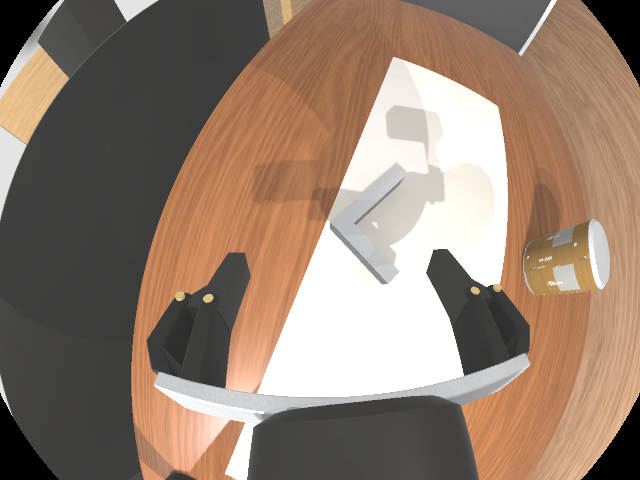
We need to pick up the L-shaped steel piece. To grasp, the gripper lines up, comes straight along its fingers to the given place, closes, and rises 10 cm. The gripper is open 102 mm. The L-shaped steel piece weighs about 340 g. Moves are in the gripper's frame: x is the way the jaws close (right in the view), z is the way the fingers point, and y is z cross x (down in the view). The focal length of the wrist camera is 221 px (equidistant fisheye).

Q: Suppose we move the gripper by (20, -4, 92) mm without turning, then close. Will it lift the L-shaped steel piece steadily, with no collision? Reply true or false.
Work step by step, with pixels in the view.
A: Open fingertips: (298, 195) and (409, 196)
Their height above the table: 22 mm
Way in: clear.
The fingers overlap it by 6 mm from their tips.
They meet a corner or a slope.
That's too steep for friction to hold.
Answer: false
